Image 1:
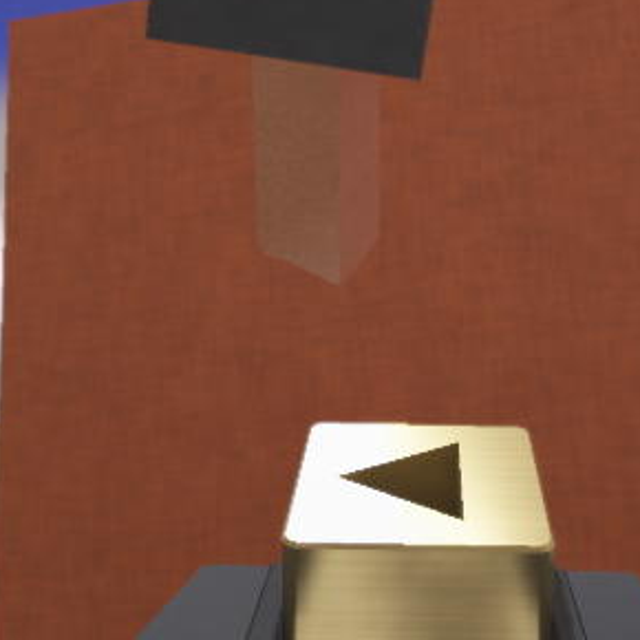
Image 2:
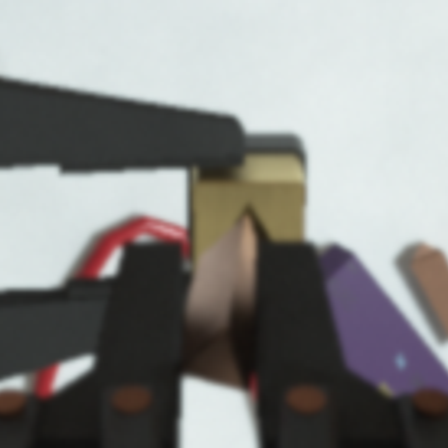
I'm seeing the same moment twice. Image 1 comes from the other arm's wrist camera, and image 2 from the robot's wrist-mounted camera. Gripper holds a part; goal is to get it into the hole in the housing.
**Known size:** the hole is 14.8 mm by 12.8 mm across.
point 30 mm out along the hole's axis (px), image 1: (422, 188)
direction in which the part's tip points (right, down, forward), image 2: [0.09, -0.40, 0.91]
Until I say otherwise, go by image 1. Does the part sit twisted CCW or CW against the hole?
It sits twisted 14° CW.
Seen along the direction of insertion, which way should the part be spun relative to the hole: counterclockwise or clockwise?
It should be spun counterclockwise.
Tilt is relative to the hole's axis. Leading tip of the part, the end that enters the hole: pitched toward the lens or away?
Away
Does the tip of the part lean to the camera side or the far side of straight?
It leans to the far side, by 5°.
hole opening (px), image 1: (419, 477)
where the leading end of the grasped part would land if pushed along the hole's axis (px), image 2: (235, 198)
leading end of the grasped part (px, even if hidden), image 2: (237, 247)
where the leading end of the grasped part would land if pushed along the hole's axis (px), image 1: (327, 490)
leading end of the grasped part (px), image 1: (326, 262)
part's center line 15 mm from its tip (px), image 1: (323, 108)
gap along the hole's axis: 23.3 mm
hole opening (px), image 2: (248, 240)
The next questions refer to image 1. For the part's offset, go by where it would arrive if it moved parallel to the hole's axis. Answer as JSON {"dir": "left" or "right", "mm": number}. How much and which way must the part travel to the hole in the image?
{"dir": "right", "mm": 9.2}
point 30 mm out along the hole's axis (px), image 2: (252, 309)
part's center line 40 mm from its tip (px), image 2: (216, 358)
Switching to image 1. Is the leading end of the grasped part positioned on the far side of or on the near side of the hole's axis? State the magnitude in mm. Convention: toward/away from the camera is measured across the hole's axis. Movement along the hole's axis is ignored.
near side, 2.1 mm
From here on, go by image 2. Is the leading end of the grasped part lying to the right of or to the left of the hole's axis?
left
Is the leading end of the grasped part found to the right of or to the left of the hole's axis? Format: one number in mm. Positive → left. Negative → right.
+2.1
